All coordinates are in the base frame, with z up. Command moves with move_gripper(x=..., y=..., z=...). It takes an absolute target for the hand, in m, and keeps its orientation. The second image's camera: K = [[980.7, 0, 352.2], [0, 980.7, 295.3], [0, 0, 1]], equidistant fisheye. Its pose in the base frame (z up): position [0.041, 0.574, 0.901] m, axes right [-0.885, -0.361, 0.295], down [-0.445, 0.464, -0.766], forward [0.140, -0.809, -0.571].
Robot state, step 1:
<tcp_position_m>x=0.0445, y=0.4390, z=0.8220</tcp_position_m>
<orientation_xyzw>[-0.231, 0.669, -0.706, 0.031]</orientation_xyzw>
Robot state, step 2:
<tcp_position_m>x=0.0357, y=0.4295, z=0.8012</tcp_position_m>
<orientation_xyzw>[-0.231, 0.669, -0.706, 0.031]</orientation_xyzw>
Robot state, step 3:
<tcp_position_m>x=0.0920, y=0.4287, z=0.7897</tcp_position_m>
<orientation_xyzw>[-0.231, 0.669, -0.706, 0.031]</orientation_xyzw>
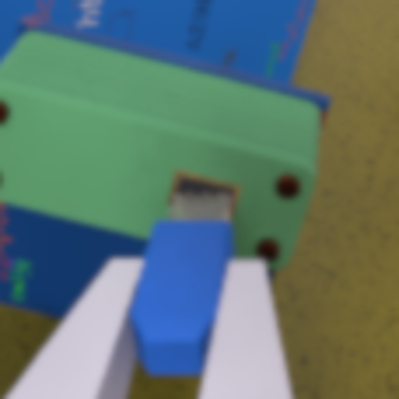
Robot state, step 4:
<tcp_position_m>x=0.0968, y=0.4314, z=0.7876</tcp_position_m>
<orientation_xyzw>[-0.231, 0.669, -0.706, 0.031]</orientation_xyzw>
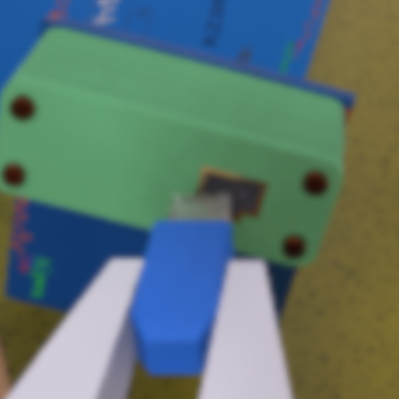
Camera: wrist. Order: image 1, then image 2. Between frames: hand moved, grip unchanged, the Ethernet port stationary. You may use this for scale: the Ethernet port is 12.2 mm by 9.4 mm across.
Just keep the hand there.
move_gripper(x=0.0968, y=0.4314, z=0.7876)
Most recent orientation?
[-0.231, 0.669, -0.706, 0.031]
